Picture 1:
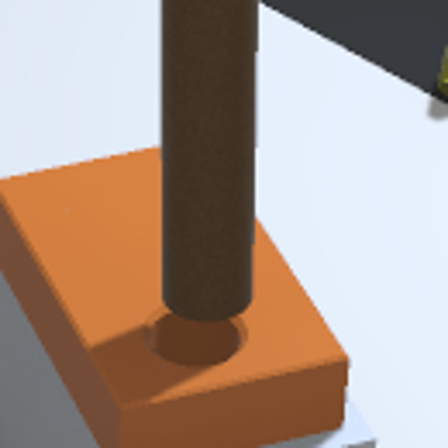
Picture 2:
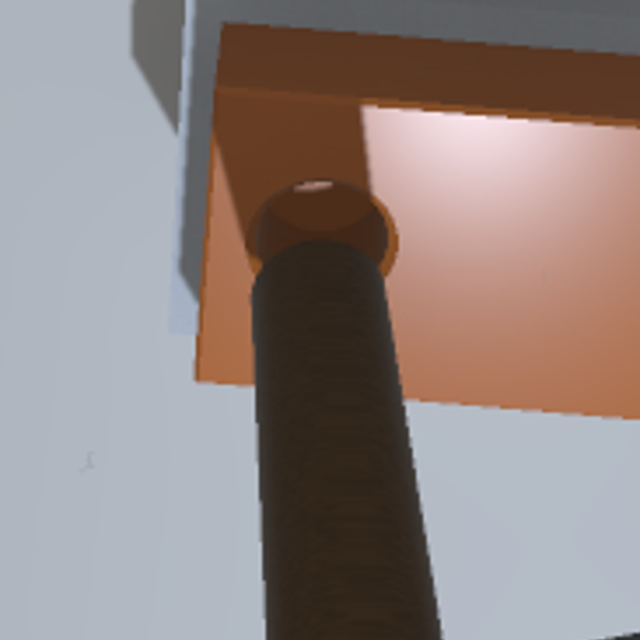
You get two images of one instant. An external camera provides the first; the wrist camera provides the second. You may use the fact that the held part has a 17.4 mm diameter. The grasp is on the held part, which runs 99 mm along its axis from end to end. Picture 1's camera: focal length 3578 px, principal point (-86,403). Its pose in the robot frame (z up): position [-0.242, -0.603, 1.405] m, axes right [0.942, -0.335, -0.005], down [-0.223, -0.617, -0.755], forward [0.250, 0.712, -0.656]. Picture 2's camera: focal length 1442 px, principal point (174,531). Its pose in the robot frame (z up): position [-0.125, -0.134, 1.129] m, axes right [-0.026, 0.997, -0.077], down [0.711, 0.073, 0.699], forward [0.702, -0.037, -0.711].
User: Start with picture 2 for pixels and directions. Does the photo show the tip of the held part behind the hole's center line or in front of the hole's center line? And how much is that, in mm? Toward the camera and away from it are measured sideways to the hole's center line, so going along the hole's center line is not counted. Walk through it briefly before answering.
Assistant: Picture 2: tip at (317,297), hole at (321,246)
Picture 1: tip at (207,294), hole at (195,332)
Let g be the gap along the axis, d the offset away from picture 2's camera, and s the offset to the right in picture 2
s ≈ -0.4 mm
In picture 2 it looks 6.5 mm out along the axis: 0.55 g + 0.84 d = 6.5
In picture 1 it looks 1.9 mm across the axis (right is positive): 0.86 d - 0.5 s = 1.9
Solving: g = 8.8 mm, d = 2.0 mm
So: behind, 2.0 mm
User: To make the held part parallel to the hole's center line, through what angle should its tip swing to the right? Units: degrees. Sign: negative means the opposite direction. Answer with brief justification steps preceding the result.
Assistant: Tip at (317,297)
50 mm back along its center line: (346,572)
If it were straight, that would be at (314,576)
The difference has a component of 31.7 px to the right
At about 9.63 px/mm, that's 31.7 / 9.63 = 3.3 mm
Its back end leans asin(3.3 / 50) = 4° that way, so its tip points to the left
So: +4
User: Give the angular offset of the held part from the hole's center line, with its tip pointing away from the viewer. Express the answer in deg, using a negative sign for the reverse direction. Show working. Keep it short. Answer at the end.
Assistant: Tip at (317,297)
50 mm back along its center line: (346,572)
If it were straight, that would be at (314,576)
The difference has a component of 4.2 px toward the viewer
At about 6.65 px/mm, that's 4.2 / 6.65 = 0.6 mm
Its back end leans asin(0.6 / 50) = 1° that way, so its tip points away from the viewer
So: +1
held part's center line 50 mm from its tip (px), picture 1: (209,72)
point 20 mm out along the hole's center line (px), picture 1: (200,251)
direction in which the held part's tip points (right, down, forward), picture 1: [0.04, 0.79, 0.61]
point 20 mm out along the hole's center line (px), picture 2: (320,336)
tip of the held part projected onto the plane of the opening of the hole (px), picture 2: (318,258)
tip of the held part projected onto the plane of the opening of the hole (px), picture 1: (204,331)
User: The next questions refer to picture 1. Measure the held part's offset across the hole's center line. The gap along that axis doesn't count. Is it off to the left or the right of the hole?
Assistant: right
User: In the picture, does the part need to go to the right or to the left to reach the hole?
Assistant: It needs to go to the left.
